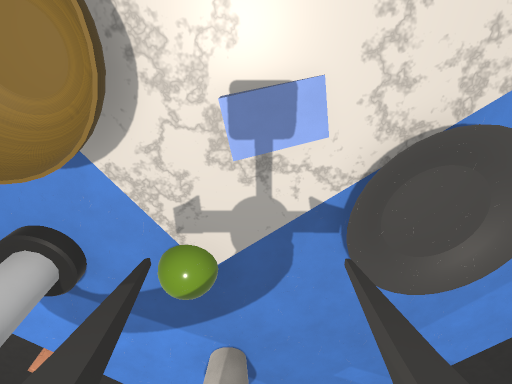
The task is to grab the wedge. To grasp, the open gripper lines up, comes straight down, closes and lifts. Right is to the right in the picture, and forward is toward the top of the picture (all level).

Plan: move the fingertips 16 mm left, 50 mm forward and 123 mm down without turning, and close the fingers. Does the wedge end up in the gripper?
No

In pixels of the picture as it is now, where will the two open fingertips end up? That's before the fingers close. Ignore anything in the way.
(169, 123) and (290, 125)

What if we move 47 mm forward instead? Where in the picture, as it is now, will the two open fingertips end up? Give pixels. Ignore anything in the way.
(132, 184) and (359, 186)

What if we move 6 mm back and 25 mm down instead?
(165, 241) and (330, 242)

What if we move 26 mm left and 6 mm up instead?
(96, 270) and (300, 270)
